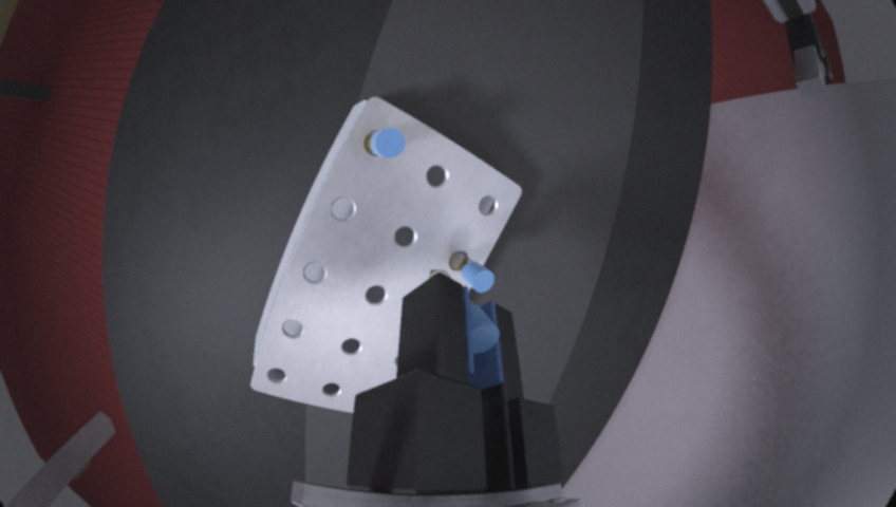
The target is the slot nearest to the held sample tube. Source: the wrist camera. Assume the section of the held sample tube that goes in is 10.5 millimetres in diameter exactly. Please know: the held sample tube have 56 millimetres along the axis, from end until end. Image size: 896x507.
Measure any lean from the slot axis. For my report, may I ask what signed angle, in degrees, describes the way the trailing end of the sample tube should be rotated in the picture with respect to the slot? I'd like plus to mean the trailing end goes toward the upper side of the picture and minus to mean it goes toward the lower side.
+3°

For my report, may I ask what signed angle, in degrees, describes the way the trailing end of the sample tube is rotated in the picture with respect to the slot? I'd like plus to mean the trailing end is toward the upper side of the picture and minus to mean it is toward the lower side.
-3°

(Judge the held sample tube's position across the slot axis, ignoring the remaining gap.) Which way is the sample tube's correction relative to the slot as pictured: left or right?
Left

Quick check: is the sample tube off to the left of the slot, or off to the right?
It's off to the right.

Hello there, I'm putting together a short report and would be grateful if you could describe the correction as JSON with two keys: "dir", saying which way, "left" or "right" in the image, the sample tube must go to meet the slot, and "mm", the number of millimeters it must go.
{"dir": "left", "mm": 5.4}

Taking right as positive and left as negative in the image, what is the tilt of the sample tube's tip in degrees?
2°

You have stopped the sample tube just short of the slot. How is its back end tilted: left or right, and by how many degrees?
Left, 2°

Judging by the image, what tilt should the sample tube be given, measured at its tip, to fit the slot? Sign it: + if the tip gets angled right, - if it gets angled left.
-2°

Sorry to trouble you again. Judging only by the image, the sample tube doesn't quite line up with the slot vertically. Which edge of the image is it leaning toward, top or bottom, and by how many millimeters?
Bottom, 10.0 mm

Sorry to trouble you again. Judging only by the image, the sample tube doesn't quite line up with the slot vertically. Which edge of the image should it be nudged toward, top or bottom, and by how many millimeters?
Top, 10.0 mm

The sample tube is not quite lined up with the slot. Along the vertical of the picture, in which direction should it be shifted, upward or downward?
Upward
